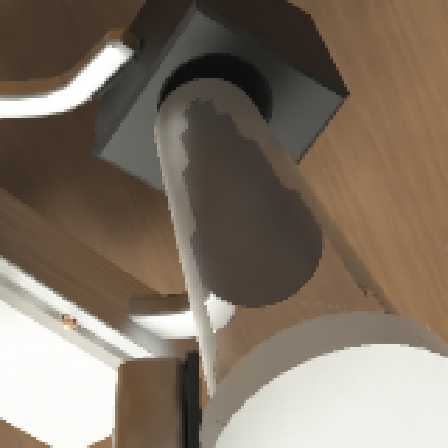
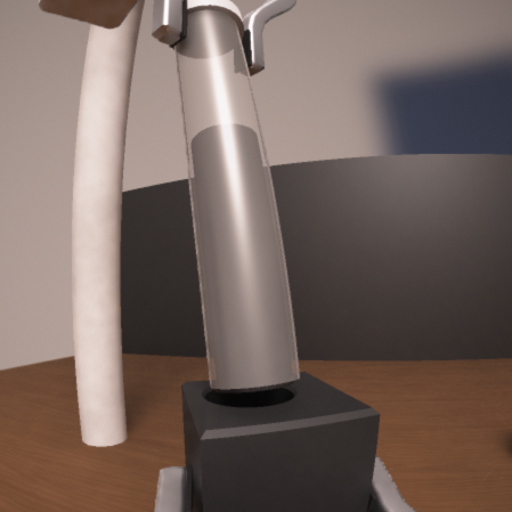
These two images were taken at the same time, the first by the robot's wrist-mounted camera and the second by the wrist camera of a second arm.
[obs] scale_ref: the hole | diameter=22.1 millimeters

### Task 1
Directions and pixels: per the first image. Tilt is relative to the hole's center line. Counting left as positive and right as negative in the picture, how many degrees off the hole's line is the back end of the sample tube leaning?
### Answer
-5°

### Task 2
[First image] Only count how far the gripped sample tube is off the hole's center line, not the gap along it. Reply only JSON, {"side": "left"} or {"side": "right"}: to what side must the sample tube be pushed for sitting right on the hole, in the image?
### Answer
{"side": "right"}

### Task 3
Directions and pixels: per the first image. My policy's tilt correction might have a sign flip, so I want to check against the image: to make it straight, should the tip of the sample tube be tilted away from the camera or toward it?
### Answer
The tip should be tilted toward the camera.

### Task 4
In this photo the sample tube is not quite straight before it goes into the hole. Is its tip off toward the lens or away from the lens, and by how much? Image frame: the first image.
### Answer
Away from the lens, 10°

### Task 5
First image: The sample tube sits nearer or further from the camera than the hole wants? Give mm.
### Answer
Further, 3.3 mm.

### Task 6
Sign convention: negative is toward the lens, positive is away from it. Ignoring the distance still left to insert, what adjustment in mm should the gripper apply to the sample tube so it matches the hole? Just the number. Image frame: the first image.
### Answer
-3.3

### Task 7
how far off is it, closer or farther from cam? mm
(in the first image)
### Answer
farther, 3.3 mm
